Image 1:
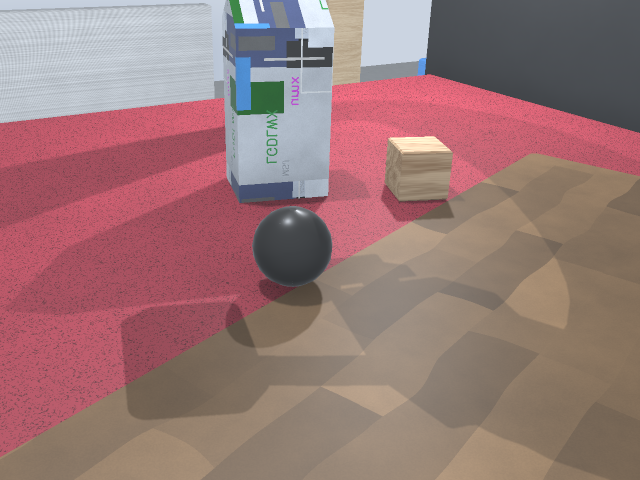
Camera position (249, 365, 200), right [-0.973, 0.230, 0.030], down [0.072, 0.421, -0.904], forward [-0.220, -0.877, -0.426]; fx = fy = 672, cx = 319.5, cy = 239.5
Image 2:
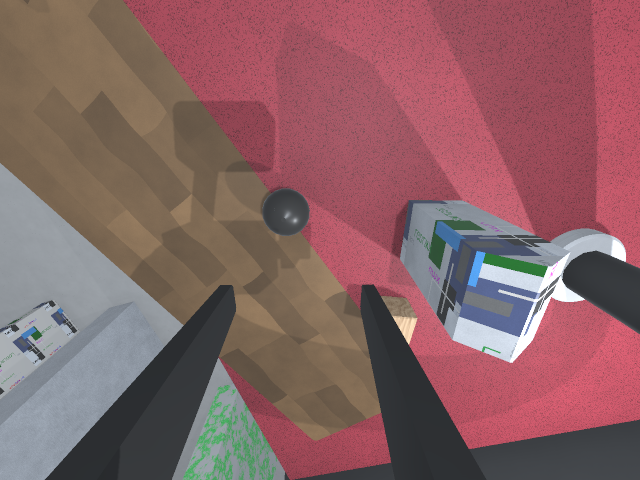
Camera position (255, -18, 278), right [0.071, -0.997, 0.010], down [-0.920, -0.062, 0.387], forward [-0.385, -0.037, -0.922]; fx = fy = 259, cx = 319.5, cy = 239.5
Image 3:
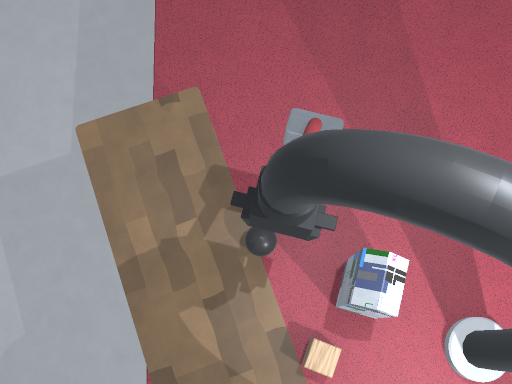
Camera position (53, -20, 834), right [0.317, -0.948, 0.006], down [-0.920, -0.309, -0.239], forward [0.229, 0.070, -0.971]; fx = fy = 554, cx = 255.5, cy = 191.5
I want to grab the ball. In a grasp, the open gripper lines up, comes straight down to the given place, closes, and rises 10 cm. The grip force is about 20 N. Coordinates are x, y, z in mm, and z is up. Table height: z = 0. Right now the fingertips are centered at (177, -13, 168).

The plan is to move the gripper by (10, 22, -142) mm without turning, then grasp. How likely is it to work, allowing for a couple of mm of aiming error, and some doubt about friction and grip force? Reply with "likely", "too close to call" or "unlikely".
likely
